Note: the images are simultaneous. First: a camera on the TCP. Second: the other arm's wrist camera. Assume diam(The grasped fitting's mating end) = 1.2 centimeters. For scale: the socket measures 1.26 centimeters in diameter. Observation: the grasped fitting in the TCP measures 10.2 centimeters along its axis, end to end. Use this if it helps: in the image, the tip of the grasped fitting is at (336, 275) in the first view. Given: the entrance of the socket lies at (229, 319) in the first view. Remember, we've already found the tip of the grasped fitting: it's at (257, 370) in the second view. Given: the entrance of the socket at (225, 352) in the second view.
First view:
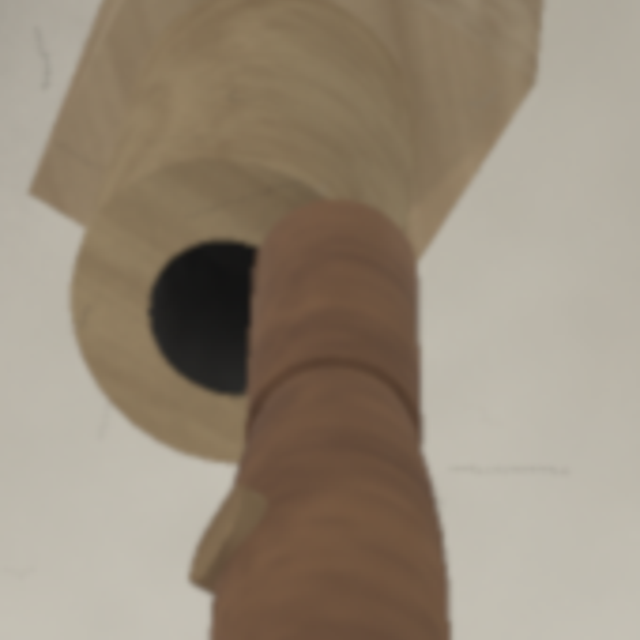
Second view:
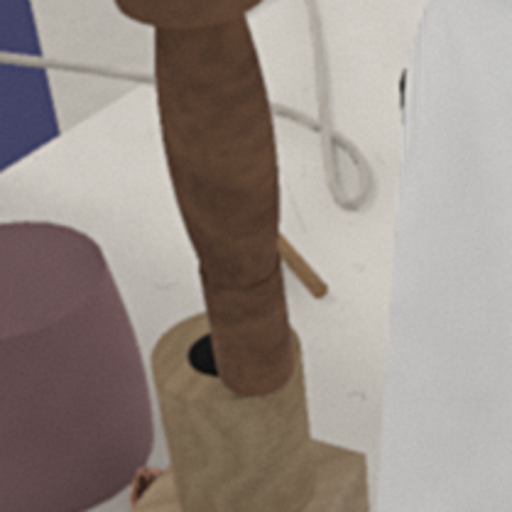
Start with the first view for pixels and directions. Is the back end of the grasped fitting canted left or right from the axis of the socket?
Right
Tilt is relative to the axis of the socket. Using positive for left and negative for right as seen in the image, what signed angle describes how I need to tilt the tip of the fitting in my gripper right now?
-5°
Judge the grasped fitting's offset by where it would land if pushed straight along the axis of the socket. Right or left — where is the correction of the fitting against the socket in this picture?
Left
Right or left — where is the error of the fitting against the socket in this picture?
Right
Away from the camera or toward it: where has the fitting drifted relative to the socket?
Toward it
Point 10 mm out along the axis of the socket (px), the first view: (212, 389)
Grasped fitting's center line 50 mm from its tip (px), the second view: (211, 90)
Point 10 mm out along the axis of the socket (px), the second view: (218, 302)
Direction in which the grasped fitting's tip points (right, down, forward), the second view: [0.07, 0.67, 0.74]
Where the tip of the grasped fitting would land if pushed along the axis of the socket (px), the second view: (258, 382)
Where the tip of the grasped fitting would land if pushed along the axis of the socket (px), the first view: (339, 259)
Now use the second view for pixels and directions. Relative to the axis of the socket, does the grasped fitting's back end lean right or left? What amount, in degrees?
Left, 1°
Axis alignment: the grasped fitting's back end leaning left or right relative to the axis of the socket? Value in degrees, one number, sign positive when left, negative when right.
1
